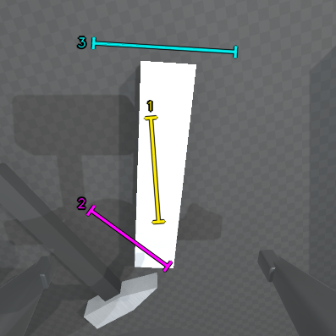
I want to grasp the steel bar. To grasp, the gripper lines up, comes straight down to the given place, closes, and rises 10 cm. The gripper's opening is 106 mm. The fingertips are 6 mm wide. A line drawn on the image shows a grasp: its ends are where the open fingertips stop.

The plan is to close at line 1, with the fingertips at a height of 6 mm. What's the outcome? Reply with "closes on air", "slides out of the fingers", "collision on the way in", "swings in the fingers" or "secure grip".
collision on the way in
